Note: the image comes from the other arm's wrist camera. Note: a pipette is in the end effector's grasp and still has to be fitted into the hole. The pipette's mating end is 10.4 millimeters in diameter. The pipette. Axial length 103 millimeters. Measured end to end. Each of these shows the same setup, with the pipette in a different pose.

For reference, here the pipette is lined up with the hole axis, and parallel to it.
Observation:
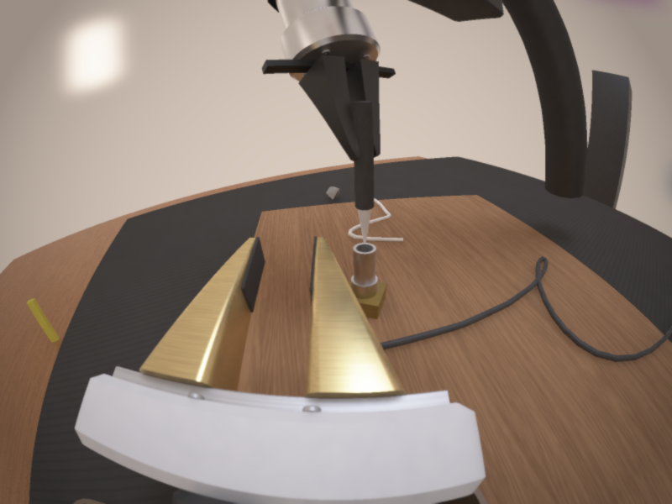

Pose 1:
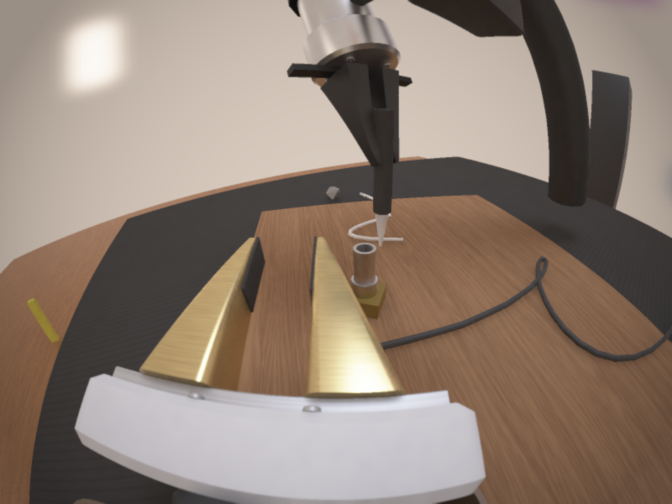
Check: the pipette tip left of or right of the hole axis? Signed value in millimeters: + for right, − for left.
12.3
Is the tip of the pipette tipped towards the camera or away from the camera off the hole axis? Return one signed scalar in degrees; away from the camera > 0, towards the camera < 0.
-1
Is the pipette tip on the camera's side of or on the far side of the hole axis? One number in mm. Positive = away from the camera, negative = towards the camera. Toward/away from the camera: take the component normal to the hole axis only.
3.6
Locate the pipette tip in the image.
(380, 246)

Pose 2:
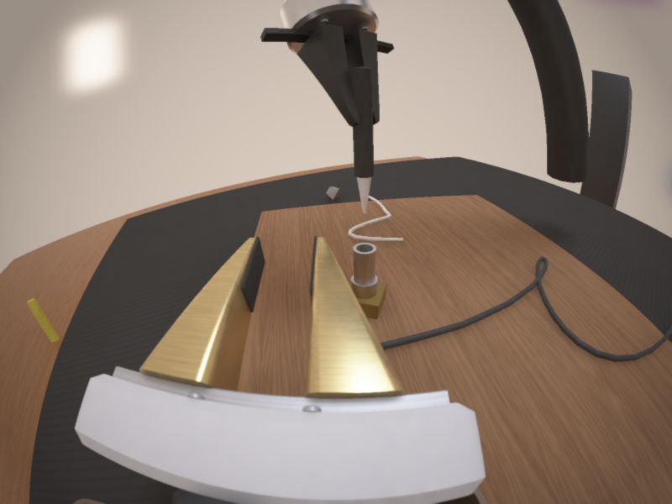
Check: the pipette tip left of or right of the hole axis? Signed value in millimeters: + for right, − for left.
0.0
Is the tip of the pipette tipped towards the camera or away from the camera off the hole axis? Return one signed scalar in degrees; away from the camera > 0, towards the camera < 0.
0
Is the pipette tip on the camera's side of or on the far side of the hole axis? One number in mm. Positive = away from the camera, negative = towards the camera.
1.3
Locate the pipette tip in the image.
(364, 213)

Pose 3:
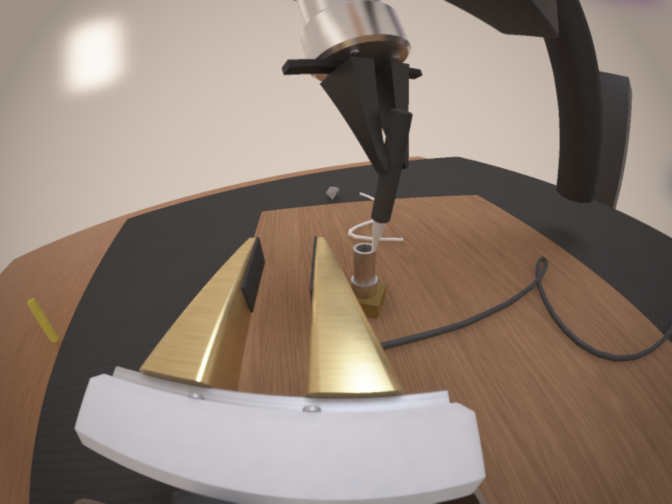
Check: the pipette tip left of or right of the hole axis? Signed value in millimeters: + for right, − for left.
6.4
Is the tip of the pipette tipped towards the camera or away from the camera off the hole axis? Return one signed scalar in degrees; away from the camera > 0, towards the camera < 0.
6
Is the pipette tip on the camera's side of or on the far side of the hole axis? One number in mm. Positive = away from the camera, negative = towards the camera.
-7.5
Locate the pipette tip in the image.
(373, 251)

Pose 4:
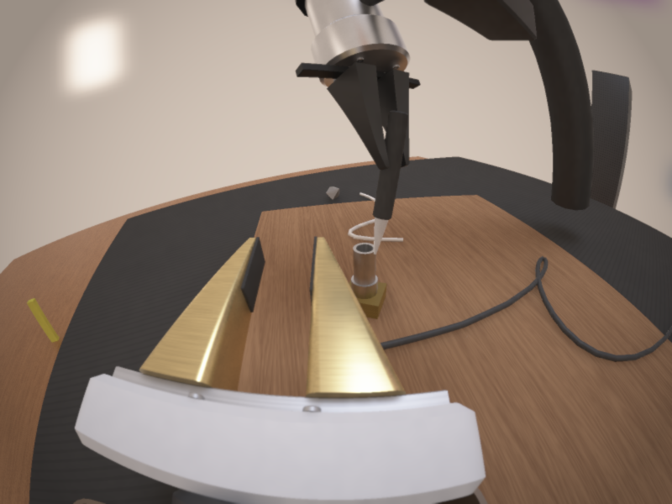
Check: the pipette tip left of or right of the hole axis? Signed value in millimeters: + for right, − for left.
7.9
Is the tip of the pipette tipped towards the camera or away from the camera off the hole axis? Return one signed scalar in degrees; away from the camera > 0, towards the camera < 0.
-9
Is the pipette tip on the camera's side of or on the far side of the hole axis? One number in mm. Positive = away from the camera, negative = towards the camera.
-9.4
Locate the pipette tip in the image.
(374, 253)

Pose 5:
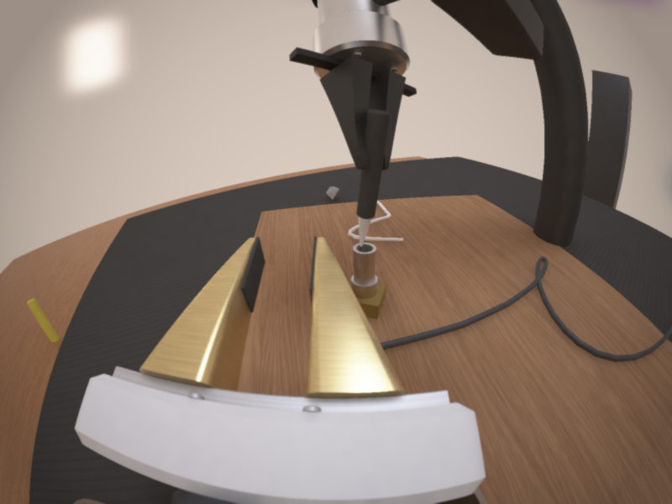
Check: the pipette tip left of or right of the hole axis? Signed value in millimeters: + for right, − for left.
-2.8
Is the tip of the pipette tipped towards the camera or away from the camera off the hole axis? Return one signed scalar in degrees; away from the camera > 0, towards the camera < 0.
8
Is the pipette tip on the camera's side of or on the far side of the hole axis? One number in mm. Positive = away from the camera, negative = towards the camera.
3.3
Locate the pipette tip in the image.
(361, 245)

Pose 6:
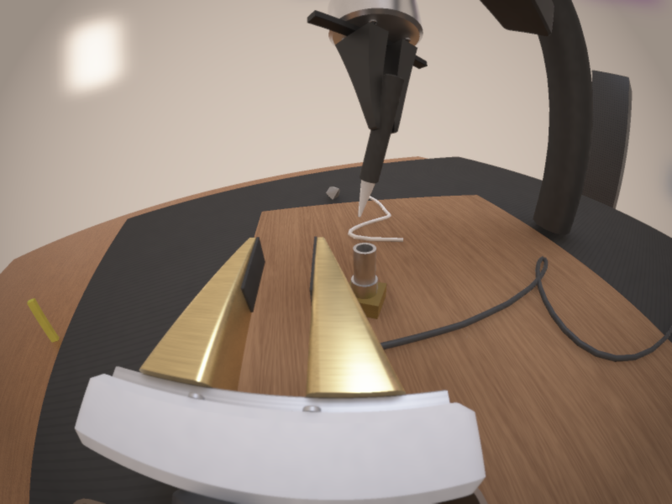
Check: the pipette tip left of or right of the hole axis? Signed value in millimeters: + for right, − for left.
-3.9
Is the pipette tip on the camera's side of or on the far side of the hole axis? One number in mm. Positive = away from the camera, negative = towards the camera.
1.0
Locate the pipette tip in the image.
(359, 216)

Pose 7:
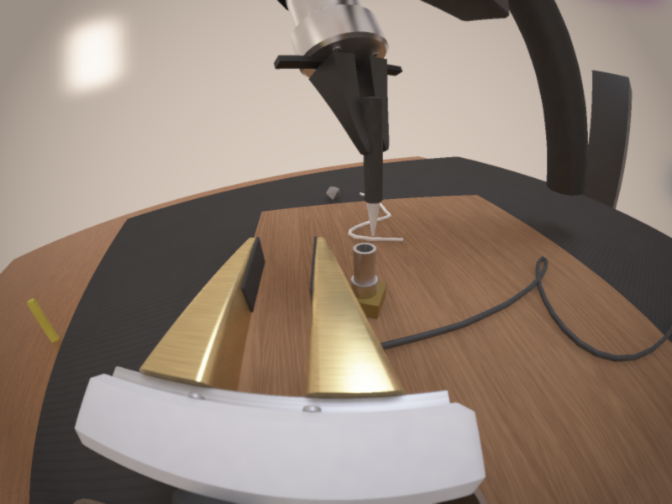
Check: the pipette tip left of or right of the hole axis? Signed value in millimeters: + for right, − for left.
6.5
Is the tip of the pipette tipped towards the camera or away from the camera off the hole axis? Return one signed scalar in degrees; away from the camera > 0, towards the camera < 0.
0
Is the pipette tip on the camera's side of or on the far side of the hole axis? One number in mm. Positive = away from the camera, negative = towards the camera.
5.4
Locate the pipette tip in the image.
(373, 235)
